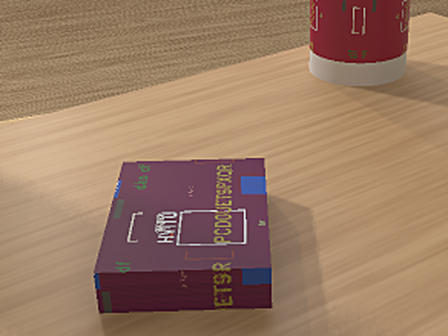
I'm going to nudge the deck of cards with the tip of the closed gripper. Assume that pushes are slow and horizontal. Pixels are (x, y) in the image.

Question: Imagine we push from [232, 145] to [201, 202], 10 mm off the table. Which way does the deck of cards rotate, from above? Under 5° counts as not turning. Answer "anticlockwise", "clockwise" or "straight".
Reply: straight
